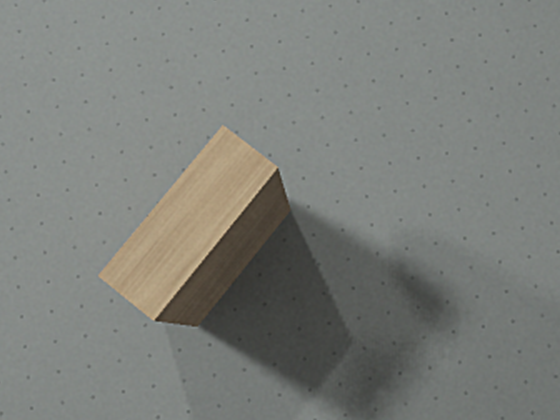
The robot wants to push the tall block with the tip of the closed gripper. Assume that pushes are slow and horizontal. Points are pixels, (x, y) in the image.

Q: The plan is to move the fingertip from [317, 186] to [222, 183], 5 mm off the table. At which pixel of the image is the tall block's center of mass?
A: [208, 238]

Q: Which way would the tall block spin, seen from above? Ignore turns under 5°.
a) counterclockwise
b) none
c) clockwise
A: a
